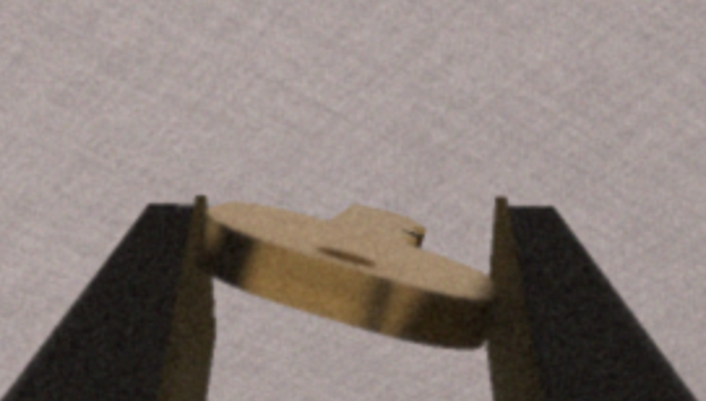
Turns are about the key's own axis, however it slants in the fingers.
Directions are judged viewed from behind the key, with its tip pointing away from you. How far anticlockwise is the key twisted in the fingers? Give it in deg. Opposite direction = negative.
-16
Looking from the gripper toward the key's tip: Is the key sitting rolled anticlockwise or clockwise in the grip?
Clockwise
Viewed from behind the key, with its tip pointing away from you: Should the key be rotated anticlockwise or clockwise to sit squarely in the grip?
Anticlockwise
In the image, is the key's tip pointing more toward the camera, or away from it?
Away
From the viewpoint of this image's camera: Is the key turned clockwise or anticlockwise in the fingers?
Clockwise
